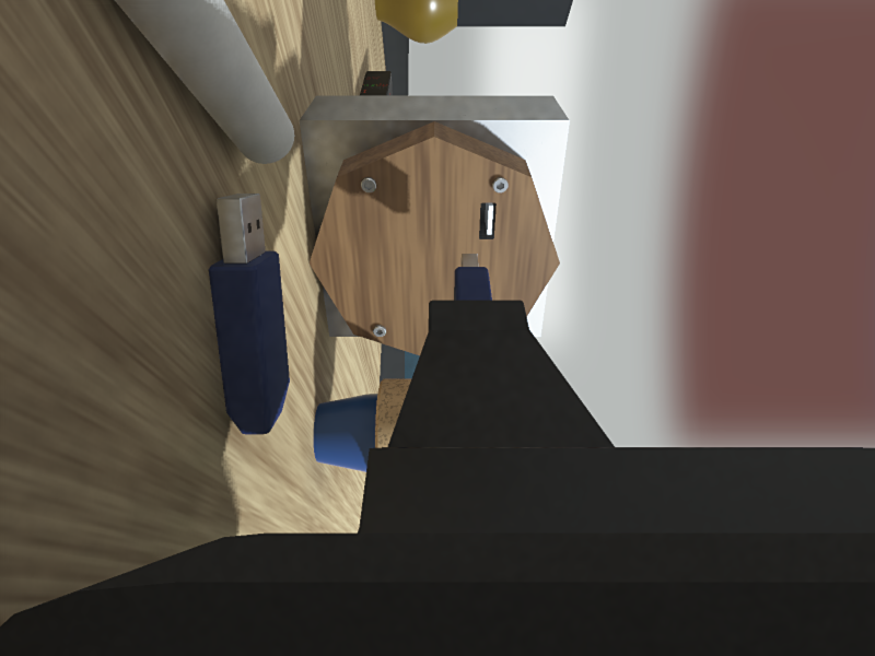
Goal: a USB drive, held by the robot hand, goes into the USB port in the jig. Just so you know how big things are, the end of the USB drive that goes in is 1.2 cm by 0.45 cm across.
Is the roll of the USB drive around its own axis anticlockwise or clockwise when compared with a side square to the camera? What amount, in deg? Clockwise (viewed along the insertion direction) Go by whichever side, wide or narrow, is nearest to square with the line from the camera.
6 degrees clockwise
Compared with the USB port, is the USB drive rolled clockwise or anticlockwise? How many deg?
0 degrees
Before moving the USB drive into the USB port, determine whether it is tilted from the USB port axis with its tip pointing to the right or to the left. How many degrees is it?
0 degrees
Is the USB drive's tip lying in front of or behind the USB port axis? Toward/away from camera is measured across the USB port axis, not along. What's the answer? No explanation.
Behind
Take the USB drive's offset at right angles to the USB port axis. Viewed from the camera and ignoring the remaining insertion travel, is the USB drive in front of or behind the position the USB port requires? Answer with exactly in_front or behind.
behind
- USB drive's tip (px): [468, 271]
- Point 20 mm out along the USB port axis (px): [492, 252]
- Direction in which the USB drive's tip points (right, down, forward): [0.00, -0.59, 0.81]
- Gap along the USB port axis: 20.4 mm
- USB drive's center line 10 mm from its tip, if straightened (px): [470, 290]
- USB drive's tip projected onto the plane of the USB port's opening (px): [465, 238]
